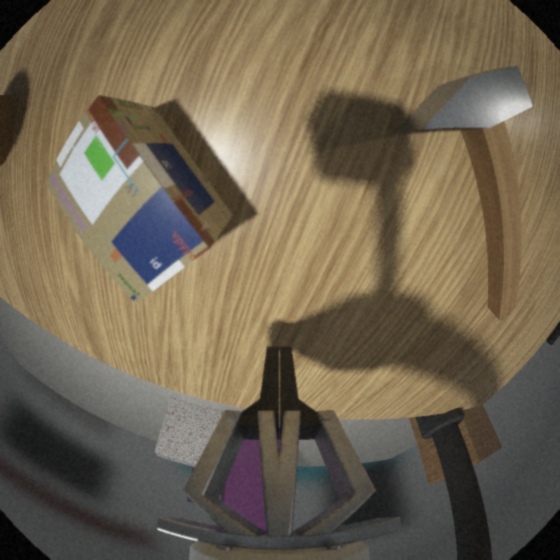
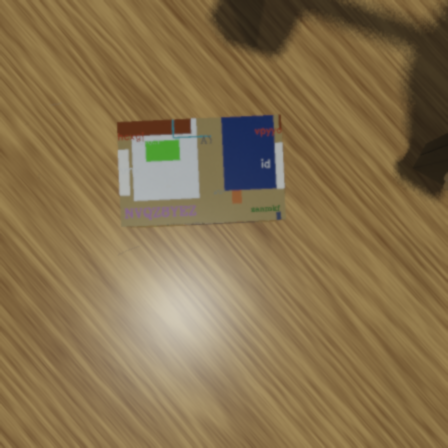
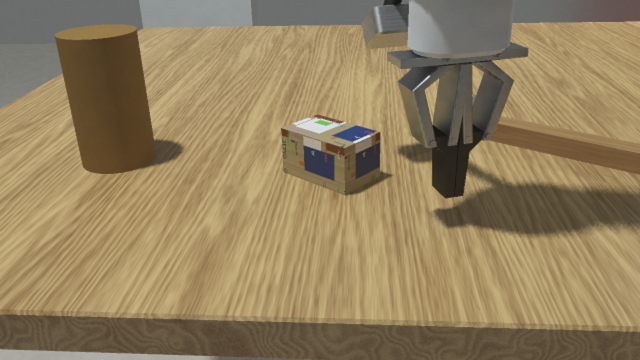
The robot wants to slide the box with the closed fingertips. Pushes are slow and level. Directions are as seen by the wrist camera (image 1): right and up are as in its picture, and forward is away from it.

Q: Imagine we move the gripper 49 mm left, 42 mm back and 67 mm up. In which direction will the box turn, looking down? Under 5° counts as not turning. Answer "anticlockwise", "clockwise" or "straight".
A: straight
